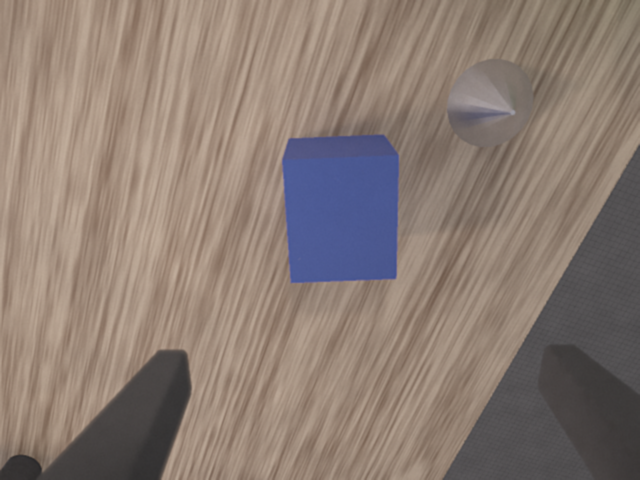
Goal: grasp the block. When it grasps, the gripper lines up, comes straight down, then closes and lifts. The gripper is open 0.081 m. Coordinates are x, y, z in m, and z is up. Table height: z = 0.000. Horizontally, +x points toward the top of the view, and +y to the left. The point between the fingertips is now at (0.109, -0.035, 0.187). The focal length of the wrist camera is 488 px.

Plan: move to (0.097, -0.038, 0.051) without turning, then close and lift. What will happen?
It's held firmly, and lifts cleanly.

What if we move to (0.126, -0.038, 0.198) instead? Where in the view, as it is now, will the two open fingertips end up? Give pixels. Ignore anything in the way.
(182, 332) and (596, 327)

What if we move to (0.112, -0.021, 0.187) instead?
(129, 360) and (484, 355)

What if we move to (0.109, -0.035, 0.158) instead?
(214, 307) and (497, 304)

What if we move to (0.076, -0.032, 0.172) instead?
(202, 434) and (488, 431)
